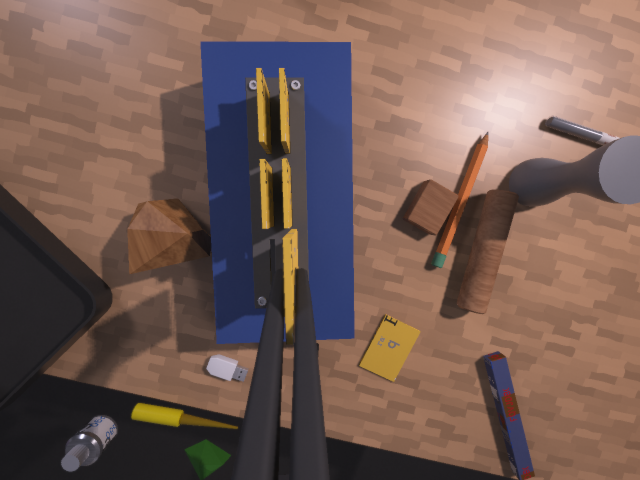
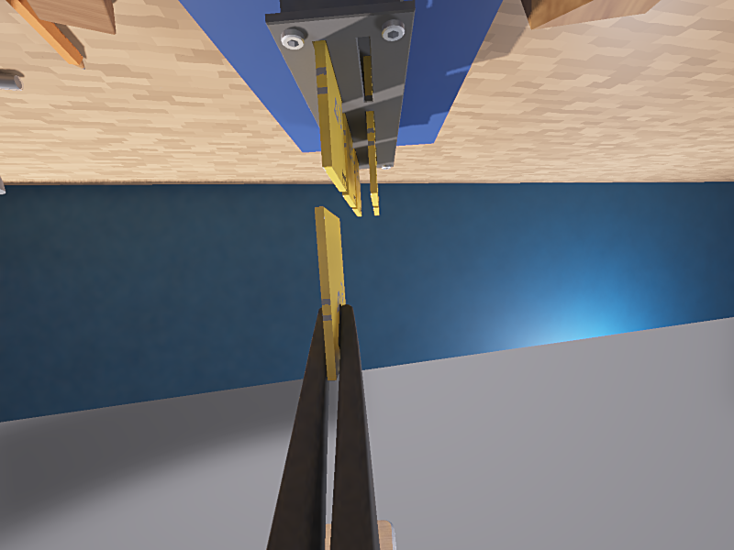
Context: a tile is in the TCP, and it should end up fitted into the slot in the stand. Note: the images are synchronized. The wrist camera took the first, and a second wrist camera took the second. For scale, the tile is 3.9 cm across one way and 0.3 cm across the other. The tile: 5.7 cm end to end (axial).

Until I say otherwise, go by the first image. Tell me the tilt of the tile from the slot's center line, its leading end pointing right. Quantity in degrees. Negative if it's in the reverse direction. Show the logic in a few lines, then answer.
Leading end at (295, 264)
50 mm back along its center line: (289, 287)
If it were straight, that would be at (290, 287)
The difference has a component of 1.3 px left
At about 2.62 px/mm, that's 1.3 / 2.62 = 0.5 mm
Its rear end leans asin(0.5 / 50) = 1° that way, so its leading end points right
So: 1
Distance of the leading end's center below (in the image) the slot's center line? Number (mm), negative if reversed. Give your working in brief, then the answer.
Leading end at (295, 264), slot at (273, 268)
Gap along the axis ≈ 44.3 mm
Pushed straight in, it lands at (297, 253)
Its miss has a component of 14.1 px toward the top of the picture
Scale that way ≈ 1.44 px/mm
Offset = 14.1 / 1.44 = 9.8 mm
So: -9.8
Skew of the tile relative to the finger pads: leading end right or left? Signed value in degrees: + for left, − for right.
1
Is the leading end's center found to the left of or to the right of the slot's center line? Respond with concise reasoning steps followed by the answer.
Leading end at (295, 264), slot at (273, 268)
Gap along the axis ≈ 44.3 mm
Pushed straight in, it lands at (297, 253)
Its miss has a component of 24.8 px right
Scale that way ≈ 1.46 px/mm
Offset = 24.8 / 1.46 = 17.0 mm
So: right
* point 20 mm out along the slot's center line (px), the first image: (269, 273)
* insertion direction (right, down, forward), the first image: [-0.04, -0.09, 0.99]
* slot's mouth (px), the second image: (366, 75)
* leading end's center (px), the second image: (328, 213)
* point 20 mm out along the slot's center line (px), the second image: (369, 136)
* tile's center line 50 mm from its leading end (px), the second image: (338, 342)
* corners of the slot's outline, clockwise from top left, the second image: (357, 38), (368, 37), (372, 101), (364, 102)
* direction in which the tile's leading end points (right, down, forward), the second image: [-0.06, -1.00, -0.07]
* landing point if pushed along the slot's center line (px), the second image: (321, 92)
